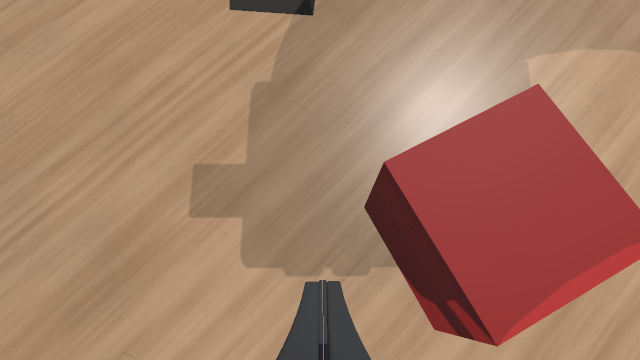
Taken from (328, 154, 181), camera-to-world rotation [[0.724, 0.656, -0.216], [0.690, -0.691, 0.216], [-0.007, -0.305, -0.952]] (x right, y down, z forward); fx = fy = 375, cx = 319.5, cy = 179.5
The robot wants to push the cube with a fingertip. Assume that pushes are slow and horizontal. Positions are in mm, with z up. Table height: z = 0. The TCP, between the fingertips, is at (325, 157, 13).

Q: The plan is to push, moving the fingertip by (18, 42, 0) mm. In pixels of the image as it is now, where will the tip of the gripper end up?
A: (418, 246)

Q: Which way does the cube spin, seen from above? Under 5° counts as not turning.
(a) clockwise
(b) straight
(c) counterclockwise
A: b
